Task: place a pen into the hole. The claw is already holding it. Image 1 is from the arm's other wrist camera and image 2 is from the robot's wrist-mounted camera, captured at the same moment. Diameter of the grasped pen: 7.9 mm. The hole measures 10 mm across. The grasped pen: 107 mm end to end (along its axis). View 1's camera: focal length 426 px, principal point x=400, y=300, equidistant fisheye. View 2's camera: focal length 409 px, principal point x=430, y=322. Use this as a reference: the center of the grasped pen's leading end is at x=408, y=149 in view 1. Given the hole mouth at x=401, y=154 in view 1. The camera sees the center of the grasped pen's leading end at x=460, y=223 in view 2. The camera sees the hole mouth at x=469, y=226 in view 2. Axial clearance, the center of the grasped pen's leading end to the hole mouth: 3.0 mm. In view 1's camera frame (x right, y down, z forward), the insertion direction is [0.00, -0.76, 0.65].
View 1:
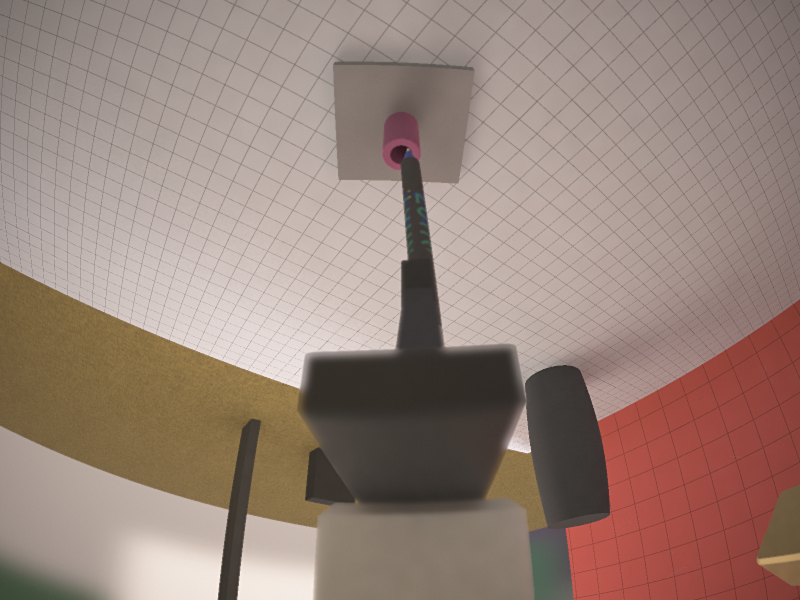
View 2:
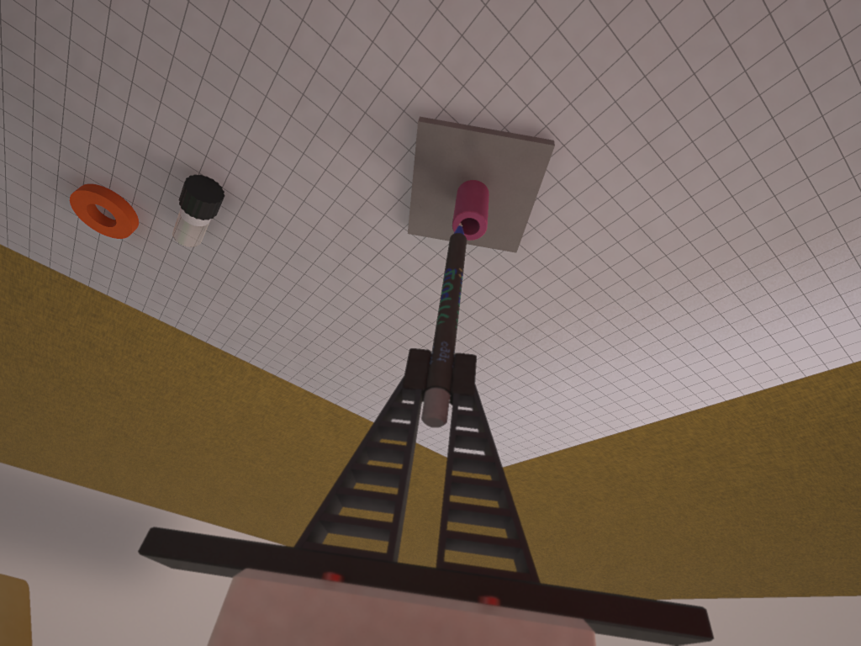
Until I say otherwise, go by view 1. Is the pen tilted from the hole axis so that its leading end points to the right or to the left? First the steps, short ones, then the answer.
Leading end at x=408, y=149
50 mm back along its center line: x=416, y=219
If it were straight, that would be at x=410, y=220
The difference has a component of 5.7 px to the right
At about 2.93 px/mm, that's 5.7 / 2.93 = 1.9 mm
Its rear end leans asin(1.9 / 50) = 2° that way, so its leading end points to the left
=> left
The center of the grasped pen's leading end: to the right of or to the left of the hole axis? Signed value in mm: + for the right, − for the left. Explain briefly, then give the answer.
Leading end at x=408, y=149, hole at x=401, y=154
Gap along the axis ≈ 3.0 mm
Pushed straight in, it lands at x=408, y=145
Its miss has a component of 7.1 px to the right
Scale that way ≈ 2.27 px/mm
Offset = 7.1 / 2.27 = 3.1 mm
=> 3.1
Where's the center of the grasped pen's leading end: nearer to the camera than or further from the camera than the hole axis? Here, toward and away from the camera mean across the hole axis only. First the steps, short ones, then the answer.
View 1: leading end at x=408, y=149, hole at x=401, y=154
View 2: leading end at x=460, y=223, hole at x=469, y=226
Let g be the gap along the axis, d the offset away from view 1's camera, and s the offset to the right in view 1
s ≈ 3.1 mm
In view 1 it looks -2.5 mm out along the axis: 0.5 g + 0.87 d - 0.01 s = -2.5
In view 2 it looks -4.5 mm across the axis (right is positive): 1.0 d + 0.04 s = -4.5
Solving: g = 3.1 mm, d = -4.6 mm
=> nearer
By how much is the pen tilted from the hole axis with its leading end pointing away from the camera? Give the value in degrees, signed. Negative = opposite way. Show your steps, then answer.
Leading end at x=408, y=149
50 mm back along its center line: x=416, y=219
If it were straight, that would be at x=410, y=220
The difference has a component of 0.2 px nearer to the camera
At about 2.28 px/mm, that's 0.2 / 2.28 = 0.1 mm
Its rear end leans asin(0.1 / 50) = 0° that way
=> 0
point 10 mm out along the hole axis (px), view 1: x=401, y=166
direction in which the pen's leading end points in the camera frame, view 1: [-0.04, -0.76, 0.65]
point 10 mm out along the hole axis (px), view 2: x=468, y=239
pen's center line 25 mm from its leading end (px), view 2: x=456, y=255
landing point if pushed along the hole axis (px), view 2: x=460, y=220
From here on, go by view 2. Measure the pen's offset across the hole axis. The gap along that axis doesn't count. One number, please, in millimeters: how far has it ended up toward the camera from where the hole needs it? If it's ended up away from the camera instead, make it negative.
+3.2 mm
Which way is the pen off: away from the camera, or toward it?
toward
